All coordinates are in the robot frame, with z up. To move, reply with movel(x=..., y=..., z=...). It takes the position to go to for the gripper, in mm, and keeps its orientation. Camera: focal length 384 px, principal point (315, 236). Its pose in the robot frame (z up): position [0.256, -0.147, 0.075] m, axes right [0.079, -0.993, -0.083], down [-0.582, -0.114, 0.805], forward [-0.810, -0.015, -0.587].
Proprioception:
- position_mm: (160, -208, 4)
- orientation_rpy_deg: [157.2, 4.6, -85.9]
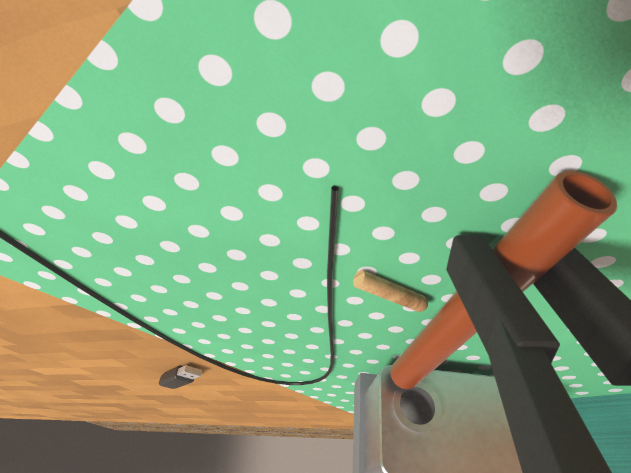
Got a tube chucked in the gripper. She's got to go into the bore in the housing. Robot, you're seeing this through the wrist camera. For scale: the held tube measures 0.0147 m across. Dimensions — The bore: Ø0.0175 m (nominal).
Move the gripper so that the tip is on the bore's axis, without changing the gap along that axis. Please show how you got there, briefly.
Now at (160, -208, 4)
Move by (0, -7, 13)
x: 160 + 0 = 160
y: -208 - 7 = -215
z: 4 + 13 = 17
=> movel(x=160, y=-215, z=17)
